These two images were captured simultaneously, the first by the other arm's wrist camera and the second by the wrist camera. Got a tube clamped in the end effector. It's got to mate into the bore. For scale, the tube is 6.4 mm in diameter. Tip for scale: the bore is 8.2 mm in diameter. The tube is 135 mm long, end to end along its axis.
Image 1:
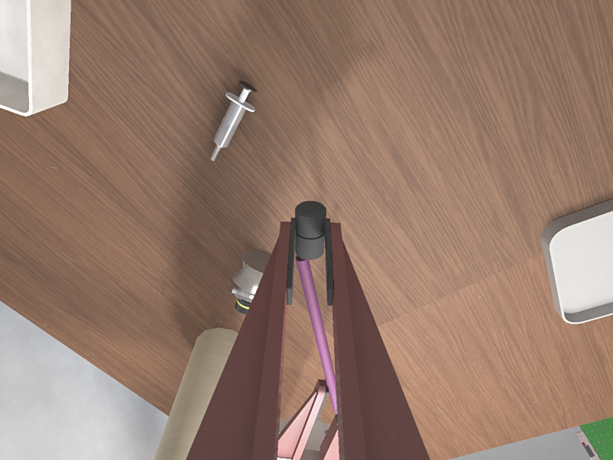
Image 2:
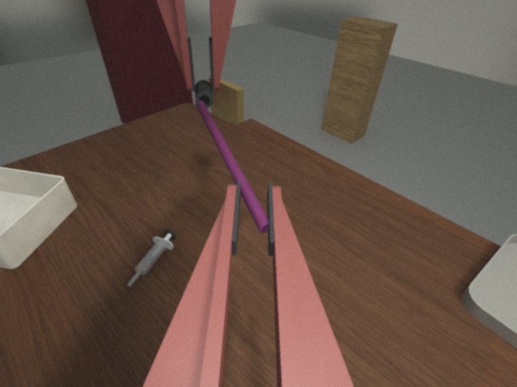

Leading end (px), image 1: (301, 257)
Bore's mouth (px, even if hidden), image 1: (309, 251)
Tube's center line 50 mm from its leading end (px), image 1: (318, 327)
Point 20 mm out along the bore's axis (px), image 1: (308, 282)
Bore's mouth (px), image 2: (204, 100)
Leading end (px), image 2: (199, 104)
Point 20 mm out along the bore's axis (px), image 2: (205, 112)
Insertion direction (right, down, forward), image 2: [-0.17, -0.67, 0.72]
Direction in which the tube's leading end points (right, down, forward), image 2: [-0.36, -0.63, 0.69]
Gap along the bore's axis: 4.5 mm
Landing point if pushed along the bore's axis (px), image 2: (199, 101)
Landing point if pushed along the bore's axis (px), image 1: (301, 249)
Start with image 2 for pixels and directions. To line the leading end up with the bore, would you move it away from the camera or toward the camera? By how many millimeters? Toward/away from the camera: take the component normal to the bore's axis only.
Toward, 1.0 mm
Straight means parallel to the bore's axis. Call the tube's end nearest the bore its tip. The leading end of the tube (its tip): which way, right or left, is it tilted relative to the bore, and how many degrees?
Left, 11°
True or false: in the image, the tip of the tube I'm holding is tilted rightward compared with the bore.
False
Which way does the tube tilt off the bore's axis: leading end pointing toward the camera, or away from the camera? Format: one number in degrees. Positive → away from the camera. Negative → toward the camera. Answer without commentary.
1
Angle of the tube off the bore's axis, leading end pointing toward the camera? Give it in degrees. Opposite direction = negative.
-1
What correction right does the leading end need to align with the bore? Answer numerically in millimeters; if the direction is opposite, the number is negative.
3.6
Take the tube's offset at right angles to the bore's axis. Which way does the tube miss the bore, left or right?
left
